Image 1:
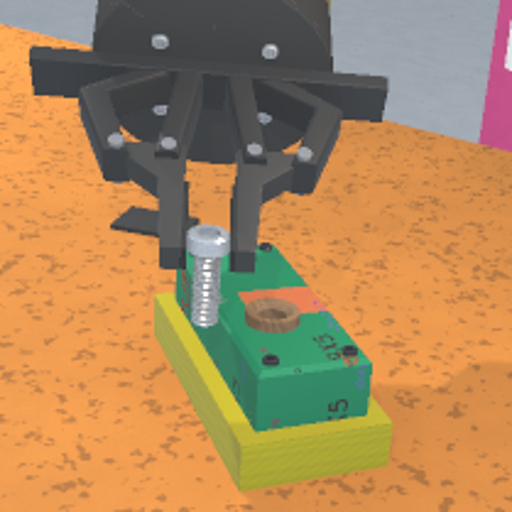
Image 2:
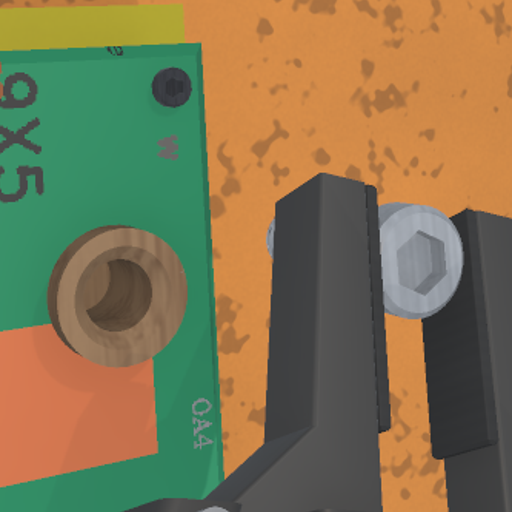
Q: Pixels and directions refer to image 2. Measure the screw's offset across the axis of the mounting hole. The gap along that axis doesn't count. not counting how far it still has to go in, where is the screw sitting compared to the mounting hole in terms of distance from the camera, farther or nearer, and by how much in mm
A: farther, 19 mm
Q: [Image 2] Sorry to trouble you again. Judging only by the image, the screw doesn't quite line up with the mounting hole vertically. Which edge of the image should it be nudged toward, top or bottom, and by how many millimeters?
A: Bottom, 13 mm
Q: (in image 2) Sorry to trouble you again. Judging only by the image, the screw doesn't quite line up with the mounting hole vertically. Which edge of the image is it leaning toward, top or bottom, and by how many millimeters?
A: Top, 13 mm
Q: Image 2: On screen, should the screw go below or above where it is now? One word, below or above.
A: below
